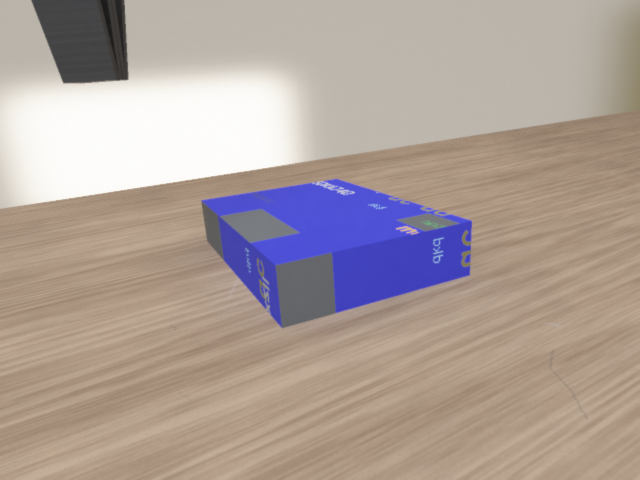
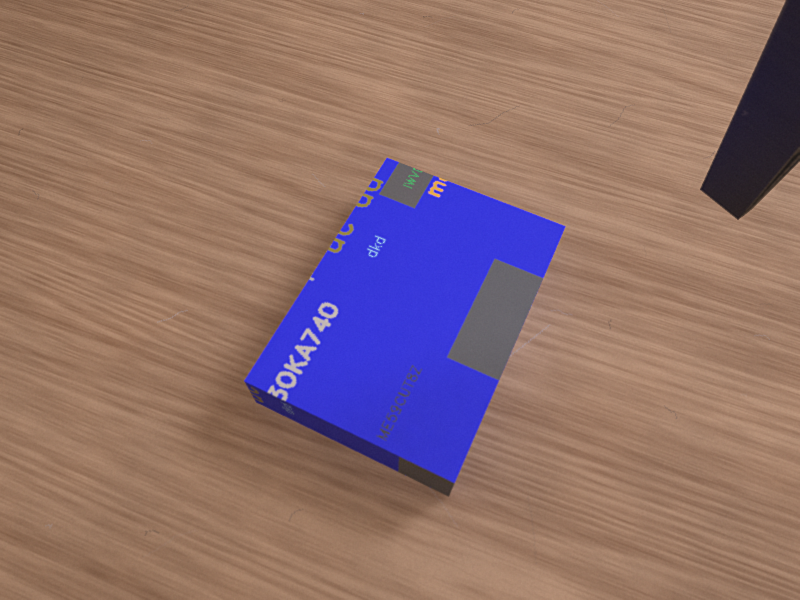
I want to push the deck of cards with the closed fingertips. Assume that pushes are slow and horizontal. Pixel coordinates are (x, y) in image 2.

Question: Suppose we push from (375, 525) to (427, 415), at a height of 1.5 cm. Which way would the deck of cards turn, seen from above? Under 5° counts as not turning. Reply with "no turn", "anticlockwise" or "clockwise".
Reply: anticlockwise
